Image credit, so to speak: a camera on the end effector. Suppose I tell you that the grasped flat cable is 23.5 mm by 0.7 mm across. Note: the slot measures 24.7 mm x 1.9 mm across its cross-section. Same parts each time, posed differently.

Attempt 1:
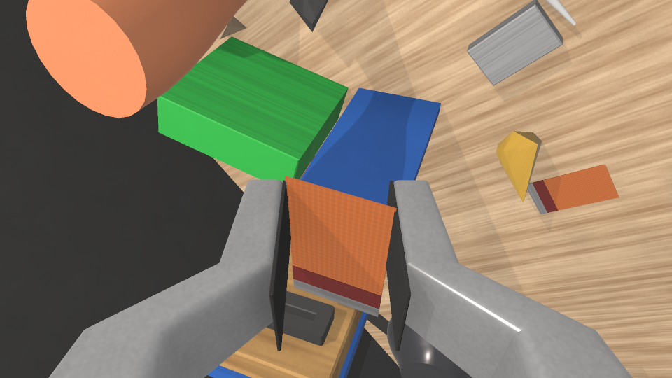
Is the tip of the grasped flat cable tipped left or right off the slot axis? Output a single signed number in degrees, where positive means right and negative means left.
0
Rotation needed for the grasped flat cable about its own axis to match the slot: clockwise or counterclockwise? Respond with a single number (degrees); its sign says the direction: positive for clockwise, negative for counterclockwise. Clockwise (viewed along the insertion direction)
-1
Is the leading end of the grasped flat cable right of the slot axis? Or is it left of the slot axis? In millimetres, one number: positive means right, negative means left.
17
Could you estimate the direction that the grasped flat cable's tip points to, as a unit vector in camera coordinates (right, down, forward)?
[-0.01, 0.70, 0.72]

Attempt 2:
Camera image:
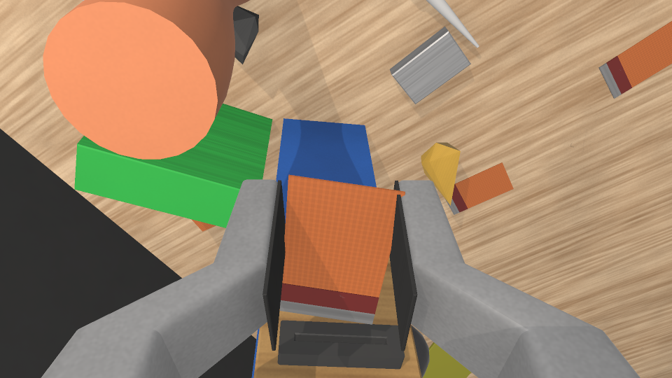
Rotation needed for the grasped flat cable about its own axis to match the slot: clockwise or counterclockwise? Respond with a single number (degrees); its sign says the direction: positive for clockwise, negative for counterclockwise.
-7
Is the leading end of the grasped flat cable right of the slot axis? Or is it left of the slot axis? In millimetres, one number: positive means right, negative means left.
-5
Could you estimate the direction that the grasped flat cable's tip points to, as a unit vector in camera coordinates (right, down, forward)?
[-0.11, 0.81, 0.58]

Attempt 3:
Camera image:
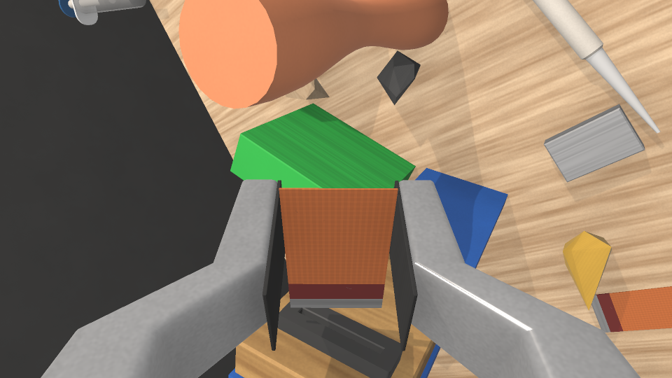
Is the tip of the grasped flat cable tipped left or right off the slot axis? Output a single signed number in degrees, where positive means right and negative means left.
5
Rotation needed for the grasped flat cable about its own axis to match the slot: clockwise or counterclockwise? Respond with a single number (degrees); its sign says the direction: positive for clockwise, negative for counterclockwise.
30
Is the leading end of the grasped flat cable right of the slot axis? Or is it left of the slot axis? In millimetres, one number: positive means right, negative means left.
-2
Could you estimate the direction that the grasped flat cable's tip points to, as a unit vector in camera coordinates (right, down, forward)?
[0.00, 0.74, 0.67]
